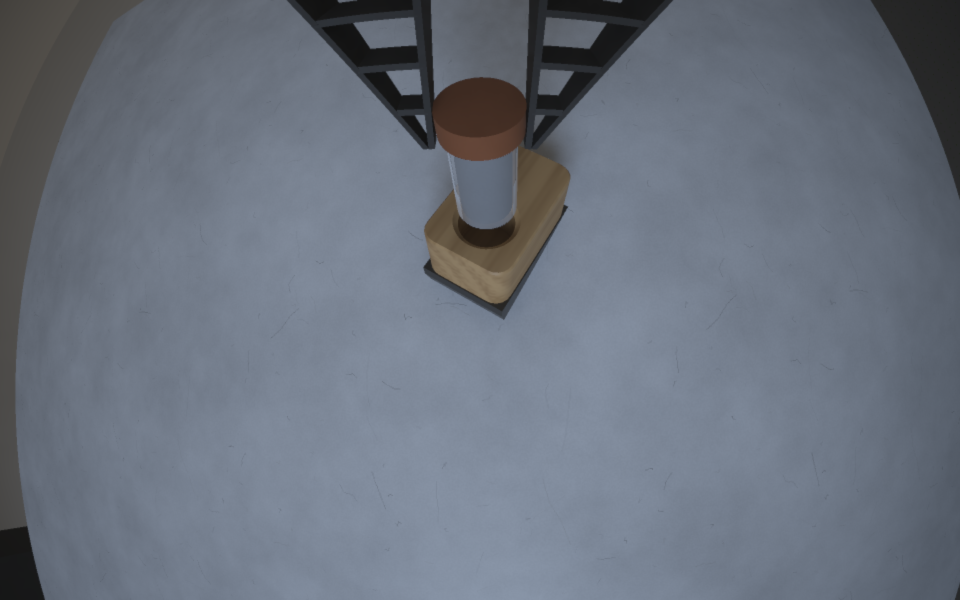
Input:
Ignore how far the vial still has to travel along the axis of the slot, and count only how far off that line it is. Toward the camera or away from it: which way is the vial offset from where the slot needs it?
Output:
Toward
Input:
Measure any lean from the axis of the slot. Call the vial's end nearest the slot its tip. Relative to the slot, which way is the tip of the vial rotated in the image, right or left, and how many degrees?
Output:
Right, 3 degrees
